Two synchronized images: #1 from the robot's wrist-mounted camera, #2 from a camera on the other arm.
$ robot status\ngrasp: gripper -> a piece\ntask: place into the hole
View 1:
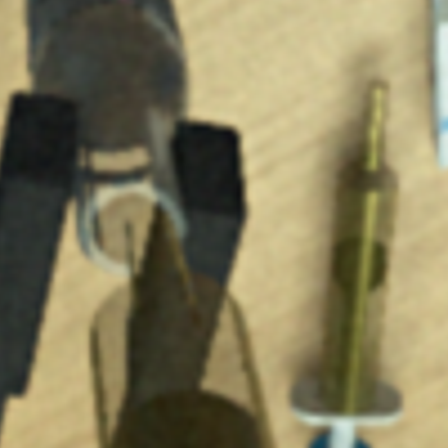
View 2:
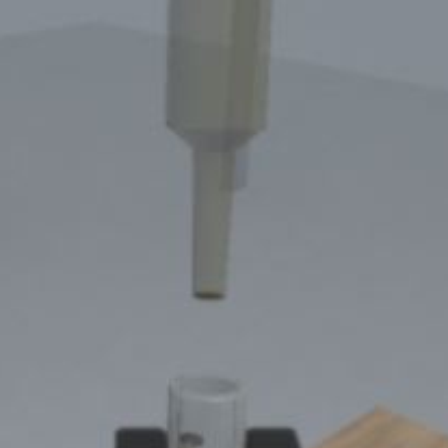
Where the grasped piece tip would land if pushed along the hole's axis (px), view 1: x=142, y=181
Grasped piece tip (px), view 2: x=208, y=296
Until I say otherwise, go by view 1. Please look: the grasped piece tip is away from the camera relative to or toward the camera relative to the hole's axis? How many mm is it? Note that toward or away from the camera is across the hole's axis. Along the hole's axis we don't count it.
Toward, 4.4 mm
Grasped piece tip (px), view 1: x=150, y=228
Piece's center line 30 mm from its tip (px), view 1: x=177, y=396
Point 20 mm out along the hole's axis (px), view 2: x=214, y=225
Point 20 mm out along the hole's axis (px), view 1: x=144, y=328
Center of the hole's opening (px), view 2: x=208, y=385
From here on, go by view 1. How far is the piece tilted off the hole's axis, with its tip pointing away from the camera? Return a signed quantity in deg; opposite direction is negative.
0
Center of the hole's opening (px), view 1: x=130, y=229
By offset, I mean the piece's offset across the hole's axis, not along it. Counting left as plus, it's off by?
-1.7 mm
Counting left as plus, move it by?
1.7 mm
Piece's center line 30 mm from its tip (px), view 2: x=218, y=50
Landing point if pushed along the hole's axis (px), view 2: x=206, y=373
